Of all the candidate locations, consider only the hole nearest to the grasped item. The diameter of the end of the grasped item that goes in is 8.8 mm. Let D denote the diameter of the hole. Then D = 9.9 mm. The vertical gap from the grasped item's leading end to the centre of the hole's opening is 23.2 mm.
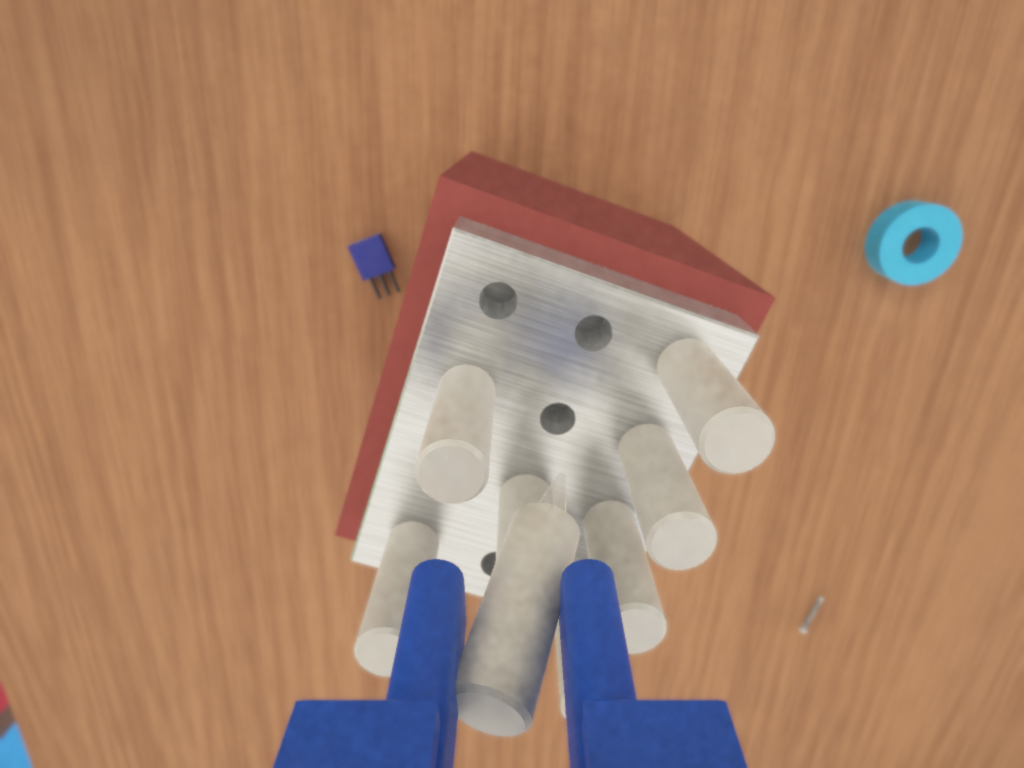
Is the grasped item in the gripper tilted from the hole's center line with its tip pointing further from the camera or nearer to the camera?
Nearer
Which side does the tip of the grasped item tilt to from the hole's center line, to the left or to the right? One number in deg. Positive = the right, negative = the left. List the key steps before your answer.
Tip at [562, 475]
50 mm back along its center line: [503, 662]
If it were straight, that would be at [580, 626]
The difference has a component of 83.8 px to the left
At about 5.61 px/mm, that's 83.8 / 5.61 = 14.9 mm
Its back end leans asin(14.9 / 50) = 17° that way, so its tip points to the right
Answer: +17
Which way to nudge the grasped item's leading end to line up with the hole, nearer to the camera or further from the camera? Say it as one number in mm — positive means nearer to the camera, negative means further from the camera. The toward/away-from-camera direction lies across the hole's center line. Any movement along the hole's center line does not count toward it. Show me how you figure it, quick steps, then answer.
Tip at [562, 475], hole at [557, 419]
Gap along the axis ≈ 23.2 mm
Pushed straight in, it lands at [556, 431]
Its miss has a component of 12.6 px further from the camera
Scale that way ≈ 3.23 px/mm
Offset = 12.6 / 3.23 = 3.9 mm
Answer: +3.9
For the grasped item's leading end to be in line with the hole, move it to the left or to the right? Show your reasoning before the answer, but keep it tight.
Tip at [562, 475], hole at [557, 419]
Gap along the axis ≈ 23.2 mm
Pushed straight in, it lands at [556, 431]
Its miss has a component of 2.7 px to the left
Scale that way ≈ 3.62 px/mm
Offset = 2.7 / 3.62 = 0.7 mm
Answer: Right
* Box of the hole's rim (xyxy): [539, 402, 575, 434]
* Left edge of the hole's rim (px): [539, 421]
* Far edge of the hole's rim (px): [559, 434]
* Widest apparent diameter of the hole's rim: 36 px
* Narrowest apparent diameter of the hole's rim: 32 px
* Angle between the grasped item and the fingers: 18°
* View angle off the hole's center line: 26°
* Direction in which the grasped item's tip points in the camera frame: [0.27, -0.57, 0.77]
